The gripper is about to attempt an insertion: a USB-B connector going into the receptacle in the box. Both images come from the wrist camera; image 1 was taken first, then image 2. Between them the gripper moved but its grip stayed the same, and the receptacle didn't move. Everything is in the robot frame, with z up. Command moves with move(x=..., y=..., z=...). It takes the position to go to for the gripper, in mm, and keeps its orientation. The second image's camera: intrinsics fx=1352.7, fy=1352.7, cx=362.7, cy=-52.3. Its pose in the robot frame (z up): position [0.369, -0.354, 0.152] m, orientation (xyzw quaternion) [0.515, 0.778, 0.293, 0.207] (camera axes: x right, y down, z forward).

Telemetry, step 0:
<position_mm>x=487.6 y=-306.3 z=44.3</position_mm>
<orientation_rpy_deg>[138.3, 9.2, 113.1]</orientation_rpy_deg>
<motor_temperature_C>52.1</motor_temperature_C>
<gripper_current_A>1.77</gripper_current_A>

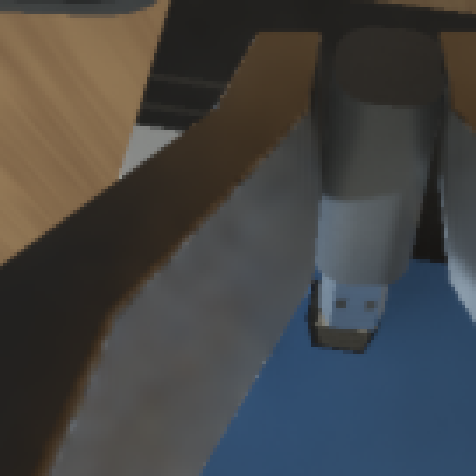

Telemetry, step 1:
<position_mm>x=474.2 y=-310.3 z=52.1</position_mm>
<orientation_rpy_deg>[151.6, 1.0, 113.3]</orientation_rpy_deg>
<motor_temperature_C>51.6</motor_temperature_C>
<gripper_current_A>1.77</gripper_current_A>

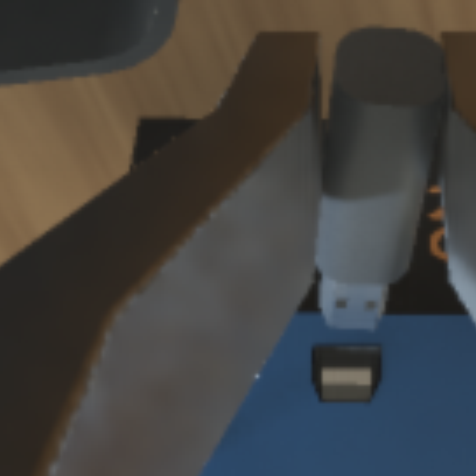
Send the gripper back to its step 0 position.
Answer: move(x=487.6, y=-306.3, z=44.3)

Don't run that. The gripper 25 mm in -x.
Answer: move(x=449.2, y=-310.3, z=52.1)

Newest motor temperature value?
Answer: 51.6 C

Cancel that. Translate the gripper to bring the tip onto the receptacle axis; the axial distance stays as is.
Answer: move(x=474.6, y=-311.3, z=52.9)
